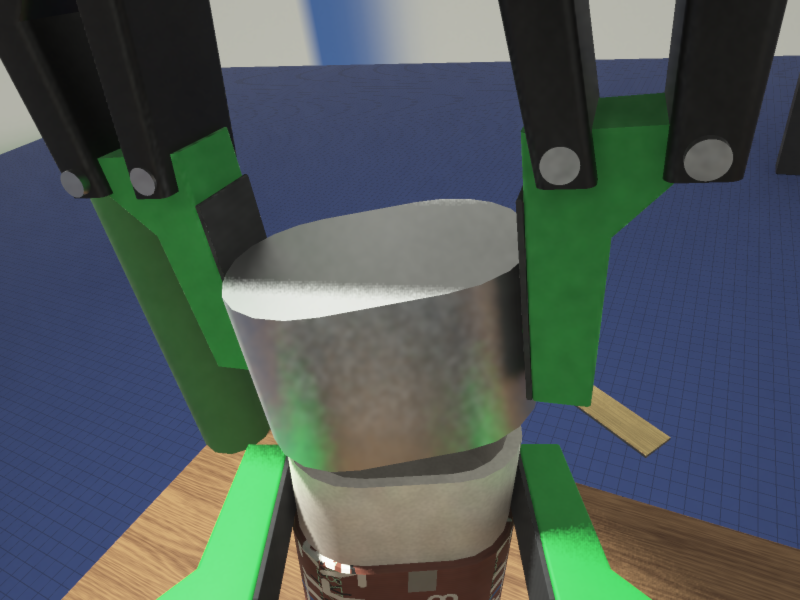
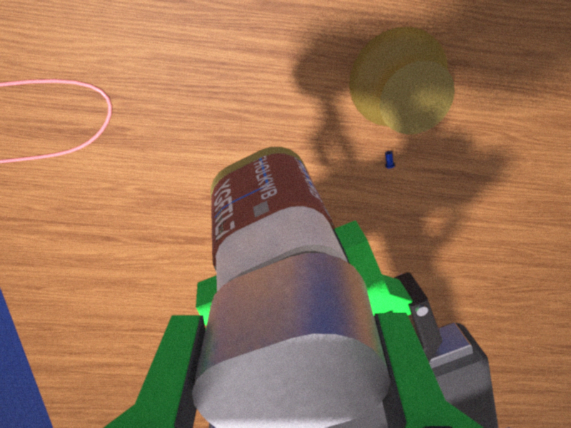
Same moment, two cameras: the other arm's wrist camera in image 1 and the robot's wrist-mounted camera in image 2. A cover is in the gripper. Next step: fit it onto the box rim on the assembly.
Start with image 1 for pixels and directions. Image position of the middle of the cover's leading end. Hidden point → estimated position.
(403, 391)
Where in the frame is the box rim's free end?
(403, 419)
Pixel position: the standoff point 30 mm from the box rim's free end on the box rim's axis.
(404, 293)
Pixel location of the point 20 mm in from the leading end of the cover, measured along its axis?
(386, 304)
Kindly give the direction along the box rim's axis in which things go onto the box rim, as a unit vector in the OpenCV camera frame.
[0.00, 0.83, 0.56]
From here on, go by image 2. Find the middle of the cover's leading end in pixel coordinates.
(288, 306)
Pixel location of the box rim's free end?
(286, 293)
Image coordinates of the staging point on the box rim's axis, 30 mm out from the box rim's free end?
(304, 368)
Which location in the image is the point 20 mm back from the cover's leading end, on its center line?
(289, 358)
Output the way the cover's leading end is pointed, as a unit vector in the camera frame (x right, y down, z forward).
[0.00, -0.52, 0.85]
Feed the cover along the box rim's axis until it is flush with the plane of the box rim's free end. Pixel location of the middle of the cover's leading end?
(285, 292)
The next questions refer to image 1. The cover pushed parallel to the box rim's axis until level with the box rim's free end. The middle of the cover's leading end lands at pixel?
(403, 416)
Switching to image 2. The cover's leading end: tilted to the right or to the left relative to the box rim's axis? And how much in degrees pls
9° right
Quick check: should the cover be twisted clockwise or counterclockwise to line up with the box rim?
clockwise
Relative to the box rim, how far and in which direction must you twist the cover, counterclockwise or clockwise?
Twist it 2° clockwise.
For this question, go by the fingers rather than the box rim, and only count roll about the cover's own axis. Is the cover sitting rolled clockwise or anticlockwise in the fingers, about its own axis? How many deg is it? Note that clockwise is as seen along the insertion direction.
25° anticlockwise
